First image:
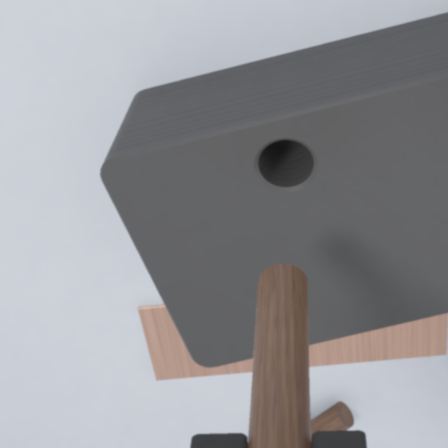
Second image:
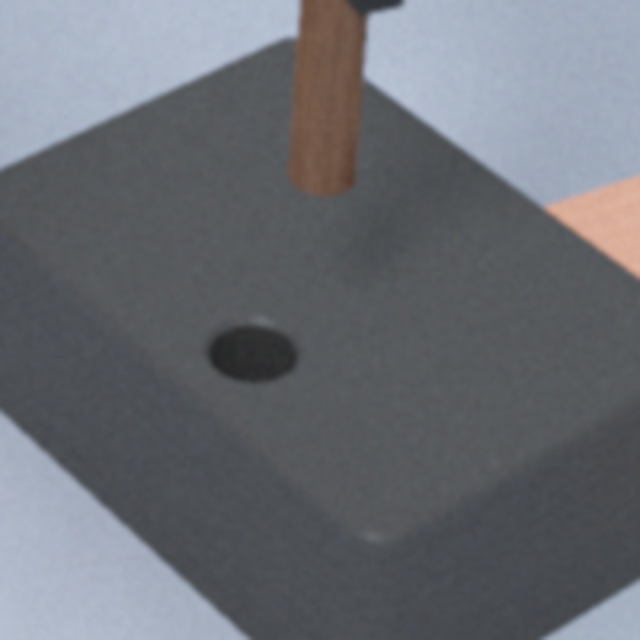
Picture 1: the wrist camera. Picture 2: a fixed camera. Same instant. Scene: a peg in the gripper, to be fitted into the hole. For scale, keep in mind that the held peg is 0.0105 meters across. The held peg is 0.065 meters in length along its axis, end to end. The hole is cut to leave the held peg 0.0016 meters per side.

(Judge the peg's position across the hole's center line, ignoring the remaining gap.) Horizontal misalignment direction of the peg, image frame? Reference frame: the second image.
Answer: right
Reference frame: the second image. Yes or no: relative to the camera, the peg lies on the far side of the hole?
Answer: Yes
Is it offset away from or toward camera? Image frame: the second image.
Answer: Away
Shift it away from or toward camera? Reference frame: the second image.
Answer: Toward
